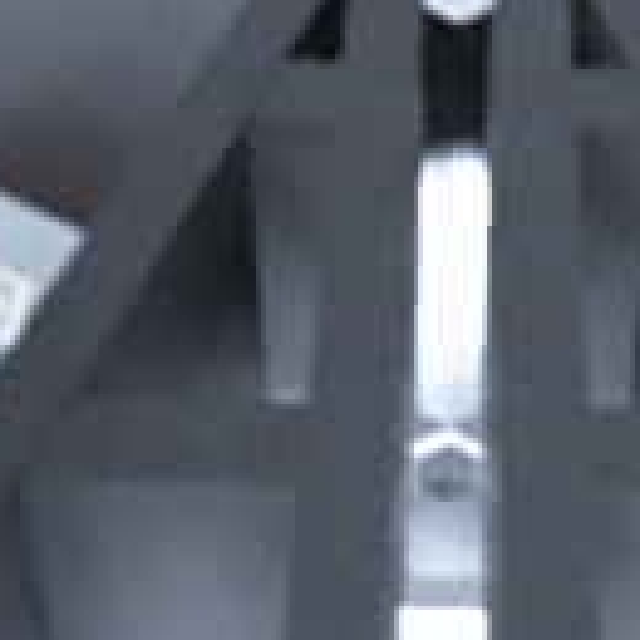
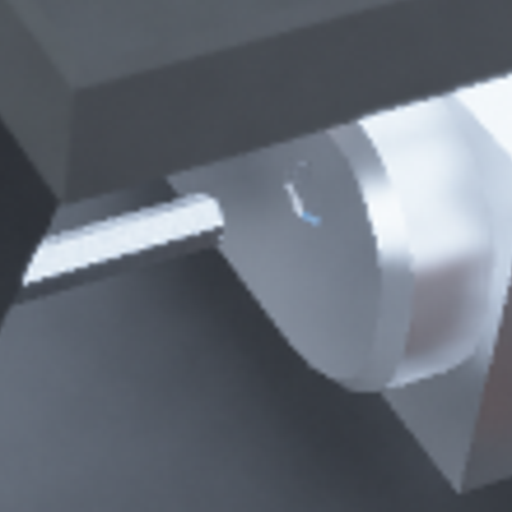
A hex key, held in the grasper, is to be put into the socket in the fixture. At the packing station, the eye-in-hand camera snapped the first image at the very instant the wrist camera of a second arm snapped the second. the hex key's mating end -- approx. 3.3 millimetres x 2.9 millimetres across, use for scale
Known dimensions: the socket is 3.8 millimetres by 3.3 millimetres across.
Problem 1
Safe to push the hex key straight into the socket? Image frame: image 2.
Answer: Yes. It's lined up and straight, so guide it straight in.
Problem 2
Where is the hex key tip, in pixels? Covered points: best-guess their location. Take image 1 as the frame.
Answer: (448, 399)
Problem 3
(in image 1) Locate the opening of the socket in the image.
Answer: (447, 467)
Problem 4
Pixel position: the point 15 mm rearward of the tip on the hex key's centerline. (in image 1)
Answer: (453, 211)
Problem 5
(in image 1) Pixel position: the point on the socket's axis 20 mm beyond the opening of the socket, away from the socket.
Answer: (454, 228)
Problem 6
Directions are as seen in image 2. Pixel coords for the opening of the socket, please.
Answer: (303, 190)
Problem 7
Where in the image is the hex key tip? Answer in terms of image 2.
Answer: (213, 217)
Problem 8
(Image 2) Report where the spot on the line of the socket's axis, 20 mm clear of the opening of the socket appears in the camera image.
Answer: (4, 278)
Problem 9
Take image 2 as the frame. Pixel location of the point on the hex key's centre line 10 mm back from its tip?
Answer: (63, 261)
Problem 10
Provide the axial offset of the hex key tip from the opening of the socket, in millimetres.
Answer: 6.2
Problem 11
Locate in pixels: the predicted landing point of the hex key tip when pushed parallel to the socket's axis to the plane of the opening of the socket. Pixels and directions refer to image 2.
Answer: (303, 191)
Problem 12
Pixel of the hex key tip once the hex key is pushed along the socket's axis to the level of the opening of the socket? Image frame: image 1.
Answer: (447, 467)
